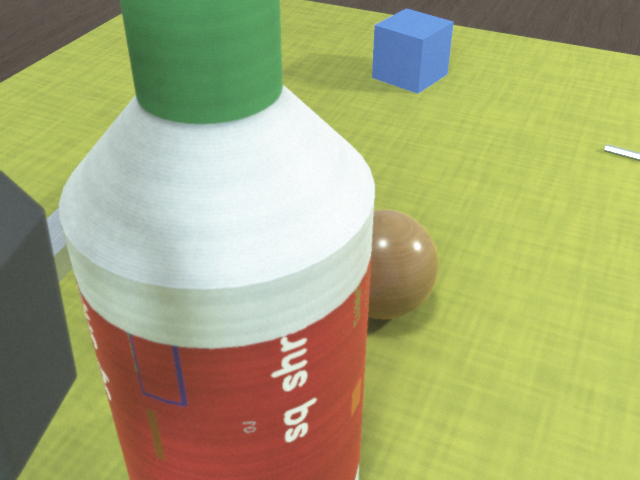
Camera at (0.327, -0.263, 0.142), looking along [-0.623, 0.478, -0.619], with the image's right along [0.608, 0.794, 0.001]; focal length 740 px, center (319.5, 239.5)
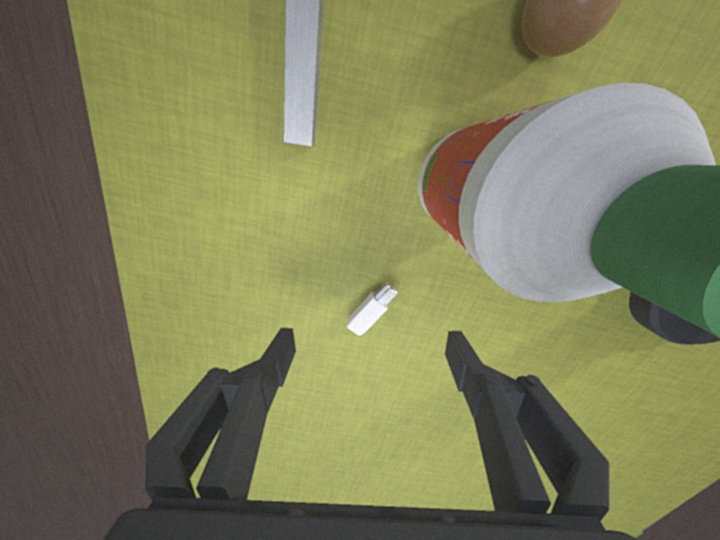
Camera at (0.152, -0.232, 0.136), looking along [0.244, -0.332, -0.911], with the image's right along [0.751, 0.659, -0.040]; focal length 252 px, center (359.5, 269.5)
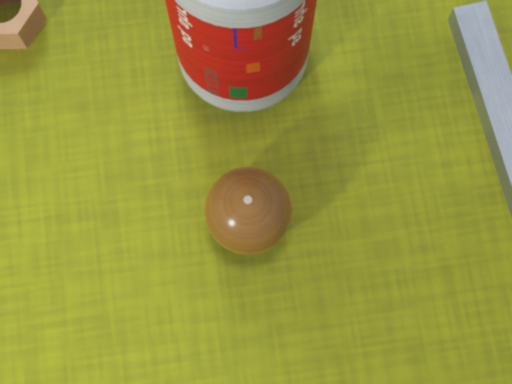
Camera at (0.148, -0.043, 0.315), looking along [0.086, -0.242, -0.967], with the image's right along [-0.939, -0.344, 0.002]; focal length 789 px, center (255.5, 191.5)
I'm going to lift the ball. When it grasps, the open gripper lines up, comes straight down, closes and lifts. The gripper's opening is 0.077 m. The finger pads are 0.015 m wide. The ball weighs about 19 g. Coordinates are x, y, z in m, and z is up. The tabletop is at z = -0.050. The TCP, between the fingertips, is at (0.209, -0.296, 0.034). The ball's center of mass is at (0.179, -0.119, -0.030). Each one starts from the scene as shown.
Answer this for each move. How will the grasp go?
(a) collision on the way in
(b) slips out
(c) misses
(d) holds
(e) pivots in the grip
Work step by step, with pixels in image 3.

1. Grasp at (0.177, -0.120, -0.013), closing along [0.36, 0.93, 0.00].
Open fingertips: (191, 269) and (309, 138)
Their height above the table: 0.037 m
Way in: clear.
The fingers overlap it by 0.003 m from their tips.
They meet a corner or a slope.
That's too steep for friction to hold.
Answer: b

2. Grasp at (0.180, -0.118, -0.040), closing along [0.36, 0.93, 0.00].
Open fingertips: (188, 280) and (298, 157)
Their height above the table: 0.010 m
Way in: clear.
The fingers overlap it by 0.030 m from their tips.
Width at the pads: 0.039 m
Once gripped, the pads press on it head-on.
Weight: about 19 g
Center of mass: (248, 210), 0.001 m horizontally from the middle of where it's gripped
The pads can hold that.
Answer: d

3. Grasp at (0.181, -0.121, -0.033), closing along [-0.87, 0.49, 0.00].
Open fingertips: (190, 145) and (299, 271)
Their height above the table: 0.017 m
Way in: clear.
The fingers overlap it by 0.023 m from their tips.
Width at the pads: 0.039 m
Once gripped, the pads press on it head-on.
Weight: about 19 g
Center of mass: (248, 210), 0.001 m horizontally from the middle of where it's gripped
The pads can hold that.
Answer: d
